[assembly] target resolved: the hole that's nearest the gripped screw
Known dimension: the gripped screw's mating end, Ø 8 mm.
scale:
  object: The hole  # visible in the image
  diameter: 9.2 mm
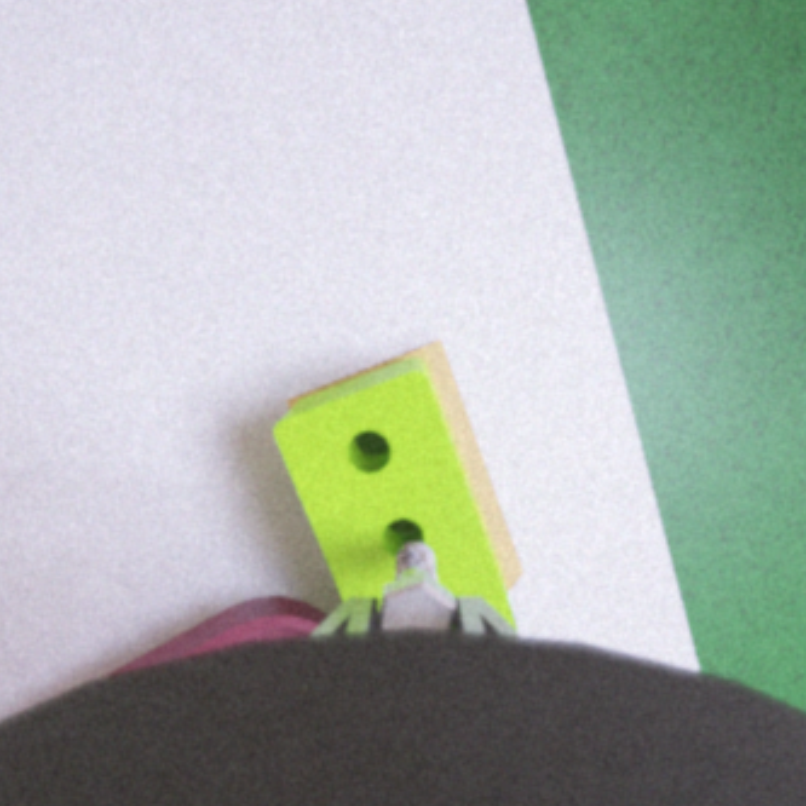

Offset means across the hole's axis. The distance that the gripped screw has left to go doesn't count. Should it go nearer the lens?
Yes
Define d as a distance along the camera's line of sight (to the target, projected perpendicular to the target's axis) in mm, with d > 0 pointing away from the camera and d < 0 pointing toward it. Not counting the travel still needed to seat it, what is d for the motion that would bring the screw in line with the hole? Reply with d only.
-2
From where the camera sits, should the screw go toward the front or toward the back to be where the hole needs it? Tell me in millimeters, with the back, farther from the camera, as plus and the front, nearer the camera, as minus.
-2 mm
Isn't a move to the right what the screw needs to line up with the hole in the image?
No
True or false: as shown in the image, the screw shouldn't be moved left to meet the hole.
False
